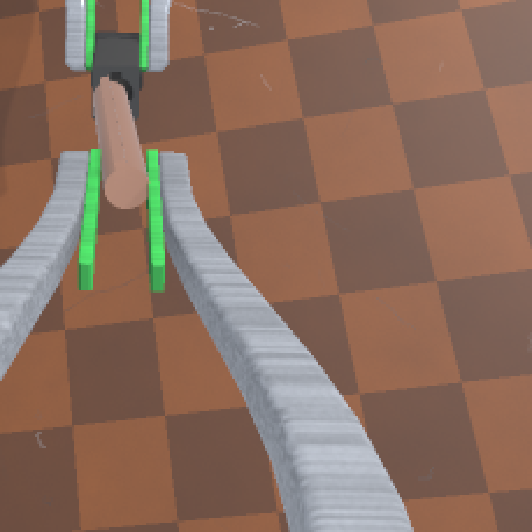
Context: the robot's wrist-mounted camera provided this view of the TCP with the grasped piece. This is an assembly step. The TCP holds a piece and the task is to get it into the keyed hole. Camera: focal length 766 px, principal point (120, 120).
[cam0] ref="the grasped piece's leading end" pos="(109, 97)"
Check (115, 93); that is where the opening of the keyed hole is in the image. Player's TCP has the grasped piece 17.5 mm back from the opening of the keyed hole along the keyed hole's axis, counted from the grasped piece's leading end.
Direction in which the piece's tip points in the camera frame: [-0.08, -0.36, 0.93]
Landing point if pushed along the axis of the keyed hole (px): (111, 74)
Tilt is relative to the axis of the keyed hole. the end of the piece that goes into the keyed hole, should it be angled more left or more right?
right
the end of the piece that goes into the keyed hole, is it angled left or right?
left
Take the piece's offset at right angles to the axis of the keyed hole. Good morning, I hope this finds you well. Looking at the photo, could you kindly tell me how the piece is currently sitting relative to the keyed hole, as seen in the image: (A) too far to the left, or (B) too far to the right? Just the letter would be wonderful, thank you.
A
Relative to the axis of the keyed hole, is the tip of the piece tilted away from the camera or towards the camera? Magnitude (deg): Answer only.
4° away
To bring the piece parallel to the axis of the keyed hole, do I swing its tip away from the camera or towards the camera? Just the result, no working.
Towards
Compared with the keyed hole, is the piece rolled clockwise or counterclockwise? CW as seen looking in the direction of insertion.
Counterclockwise
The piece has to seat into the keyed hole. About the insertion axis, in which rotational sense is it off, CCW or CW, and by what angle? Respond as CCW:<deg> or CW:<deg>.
CCW:16
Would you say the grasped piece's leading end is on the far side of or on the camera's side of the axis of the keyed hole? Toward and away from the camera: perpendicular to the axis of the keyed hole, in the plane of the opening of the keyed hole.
Camera's side
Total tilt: 6°
